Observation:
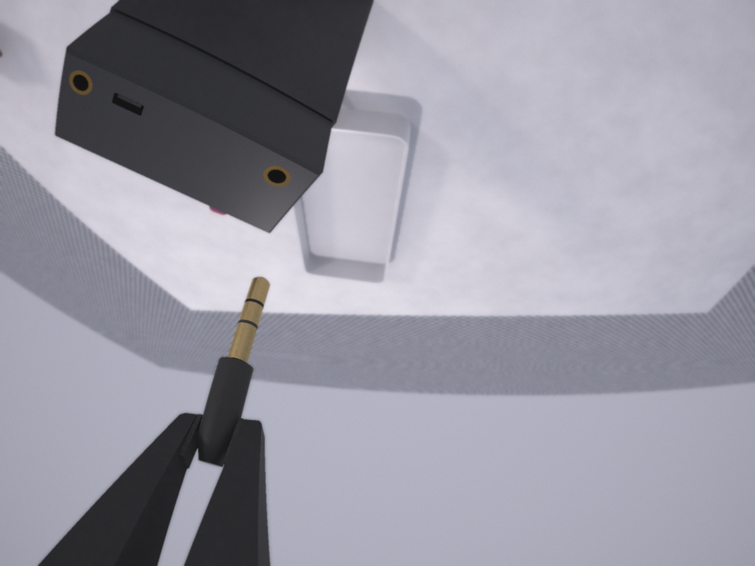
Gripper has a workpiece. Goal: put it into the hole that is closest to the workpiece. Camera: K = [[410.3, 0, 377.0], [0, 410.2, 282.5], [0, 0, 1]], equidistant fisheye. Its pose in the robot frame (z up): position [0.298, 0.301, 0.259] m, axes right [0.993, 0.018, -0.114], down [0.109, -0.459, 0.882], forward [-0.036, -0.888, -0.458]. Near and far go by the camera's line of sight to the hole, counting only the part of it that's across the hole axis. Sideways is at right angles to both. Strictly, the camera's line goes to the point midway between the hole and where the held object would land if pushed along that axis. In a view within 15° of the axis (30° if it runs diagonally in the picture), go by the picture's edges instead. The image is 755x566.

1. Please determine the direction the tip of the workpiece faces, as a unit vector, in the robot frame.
[0.01, -0.10, -0.99]

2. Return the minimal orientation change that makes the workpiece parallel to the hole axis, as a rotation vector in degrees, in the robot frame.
[0, 5, -1]

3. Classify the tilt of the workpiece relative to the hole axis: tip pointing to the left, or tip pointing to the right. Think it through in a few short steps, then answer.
Tip at [261, 280]
50 mm back along its center line: [218, 429]
If it were straight, that would be at [233, 431]
The difference has a component of 15.3 px to the left
At about 3.57 px/mm, that's 15.3 / 3.57 = 4.3 mm
Its rear end leans asin(4.3 / 50) = 5° that way, so its tip points to the right
=> Right

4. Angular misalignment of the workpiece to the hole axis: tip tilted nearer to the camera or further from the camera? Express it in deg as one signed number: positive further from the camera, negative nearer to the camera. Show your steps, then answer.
Tip at [261, 280]
50 mm back along its center line: [218, 429]
If it were straight, that would be at [233, 431]
The difference has a component of 1.2 px further from the camera
At about 0.64 px/mm, that's 1.2 / 0.64 = 1.9 mm
Its rear end leans asin(1.9 / 50) = 2° that way, so its tip points nearer to the camera
=> -2

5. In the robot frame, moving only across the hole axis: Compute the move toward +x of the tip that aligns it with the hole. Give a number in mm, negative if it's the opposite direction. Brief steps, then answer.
Move to the right ≈ -4.0 mm, along [0.94, -0.34, -0.04]
Move further from the camera ≈ -10.0 mm, along [-0.33, -0.93, 0.13]
x: -4.0 × 0.94 + -10.0 × -0.33 = -0.5 mm
=> -0.5

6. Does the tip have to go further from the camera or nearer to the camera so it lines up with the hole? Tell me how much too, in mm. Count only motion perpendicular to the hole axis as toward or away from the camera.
Nearer, 10.0 mm

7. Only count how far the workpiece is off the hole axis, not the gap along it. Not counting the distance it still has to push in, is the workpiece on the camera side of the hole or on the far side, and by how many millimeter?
On the far side, 10.0 mm.
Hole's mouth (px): [276, 176]
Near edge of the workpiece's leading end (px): [262, 277]
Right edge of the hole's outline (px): [286, 178]
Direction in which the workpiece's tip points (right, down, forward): [0.13, -0.83, 0.54]
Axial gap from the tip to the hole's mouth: 38.3 mm
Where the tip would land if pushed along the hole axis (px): [282, 197]
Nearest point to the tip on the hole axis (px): [253, 260]
